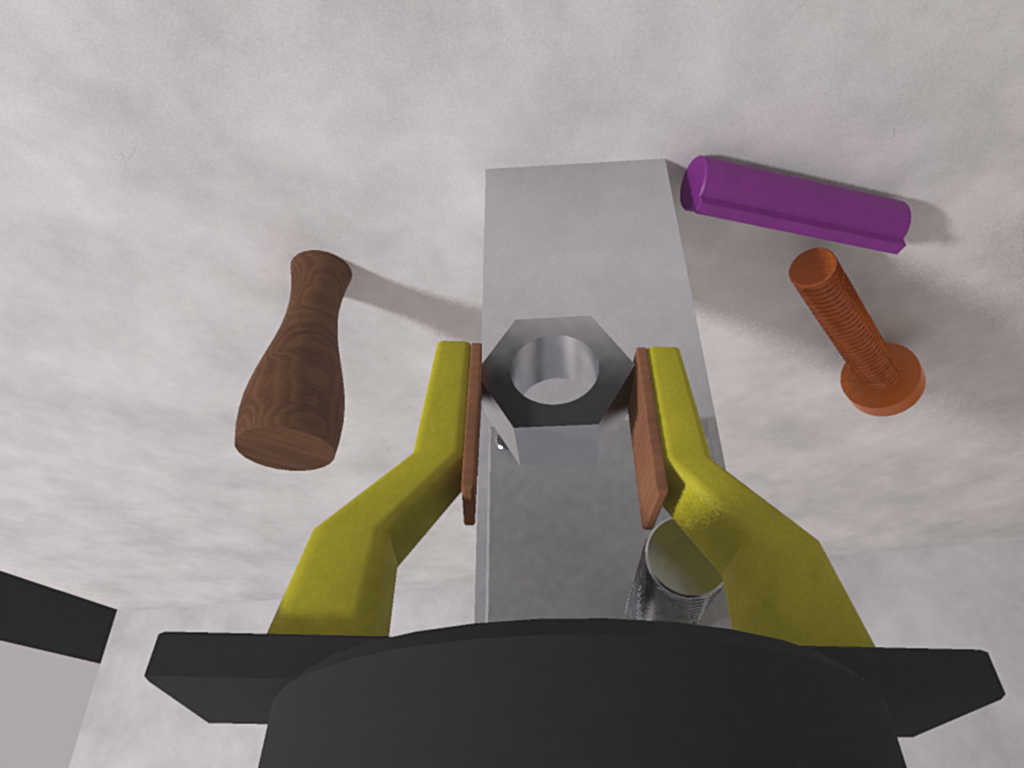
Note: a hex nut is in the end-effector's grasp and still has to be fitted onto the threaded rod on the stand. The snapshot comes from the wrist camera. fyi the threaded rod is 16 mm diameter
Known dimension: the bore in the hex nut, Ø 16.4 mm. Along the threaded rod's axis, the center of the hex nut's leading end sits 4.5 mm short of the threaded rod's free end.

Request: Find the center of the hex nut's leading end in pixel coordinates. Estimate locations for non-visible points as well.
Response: (557, 410)
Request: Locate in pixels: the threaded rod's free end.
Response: (688, 554)
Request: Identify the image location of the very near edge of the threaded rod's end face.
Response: (684, 594)
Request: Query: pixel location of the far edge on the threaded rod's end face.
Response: (691, 517)
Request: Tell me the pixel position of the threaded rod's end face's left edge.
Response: (648, 546)
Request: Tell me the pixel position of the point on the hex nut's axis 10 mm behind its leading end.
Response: (555, 380)
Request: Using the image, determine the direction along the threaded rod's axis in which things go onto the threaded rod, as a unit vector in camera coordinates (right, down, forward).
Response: [0.07, 0.54, 0.84]
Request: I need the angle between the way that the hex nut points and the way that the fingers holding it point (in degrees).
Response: 88 degrees
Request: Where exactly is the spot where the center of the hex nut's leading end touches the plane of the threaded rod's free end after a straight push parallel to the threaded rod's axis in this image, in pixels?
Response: (557, 421)
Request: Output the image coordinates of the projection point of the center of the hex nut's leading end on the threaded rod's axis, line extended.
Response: (692, 546)
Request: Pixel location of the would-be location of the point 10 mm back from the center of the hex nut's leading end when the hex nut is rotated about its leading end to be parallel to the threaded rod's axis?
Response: (557, 383)
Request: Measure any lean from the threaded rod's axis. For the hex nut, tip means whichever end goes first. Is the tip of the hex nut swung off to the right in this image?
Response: Yes.
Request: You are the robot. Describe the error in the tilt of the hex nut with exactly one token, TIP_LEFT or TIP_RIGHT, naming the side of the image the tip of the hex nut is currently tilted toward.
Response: TIP_RIGHT
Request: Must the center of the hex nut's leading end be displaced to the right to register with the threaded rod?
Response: Yes
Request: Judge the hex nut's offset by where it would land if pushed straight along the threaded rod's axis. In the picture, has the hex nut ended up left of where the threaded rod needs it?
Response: Yes
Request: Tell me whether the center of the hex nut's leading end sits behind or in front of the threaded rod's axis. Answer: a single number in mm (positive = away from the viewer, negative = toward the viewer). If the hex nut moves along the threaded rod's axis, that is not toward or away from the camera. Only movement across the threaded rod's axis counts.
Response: 22.7
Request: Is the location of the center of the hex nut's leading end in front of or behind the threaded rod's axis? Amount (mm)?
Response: Behind, 22.7 mm
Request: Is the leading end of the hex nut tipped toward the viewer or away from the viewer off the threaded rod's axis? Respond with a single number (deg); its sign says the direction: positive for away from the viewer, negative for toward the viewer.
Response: -4
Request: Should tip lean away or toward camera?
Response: away
